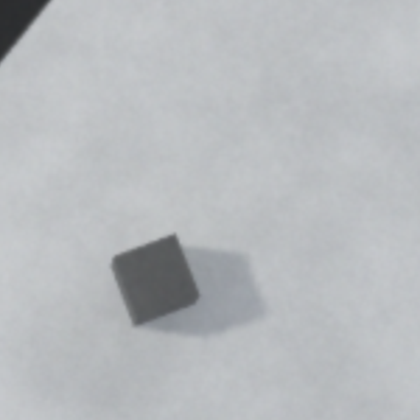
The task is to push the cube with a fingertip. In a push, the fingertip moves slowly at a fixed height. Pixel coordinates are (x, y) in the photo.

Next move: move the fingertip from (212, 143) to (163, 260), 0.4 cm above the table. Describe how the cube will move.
It slides along with almost no turn.
